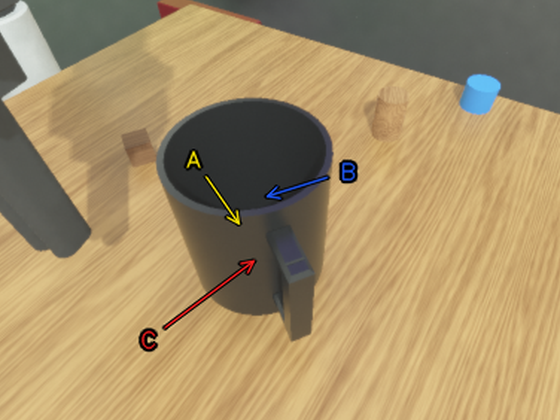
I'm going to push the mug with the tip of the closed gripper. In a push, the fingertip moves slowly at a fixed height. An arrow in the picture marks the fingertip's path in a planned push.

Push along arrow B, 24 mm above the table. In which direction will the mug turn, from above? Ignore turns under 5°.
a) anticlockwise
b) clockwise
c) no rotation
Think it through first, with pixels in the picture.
The push goes from (327, 177) to (267, 196).
In the picture, it goes mostly left.
The center of mass is at (258, 225). Projected to the push's height, it's at (260, 242).
The push's line passes above the center of mass.
Pushing left, above the center of mass, turns it counterclockwise.
Answer: a
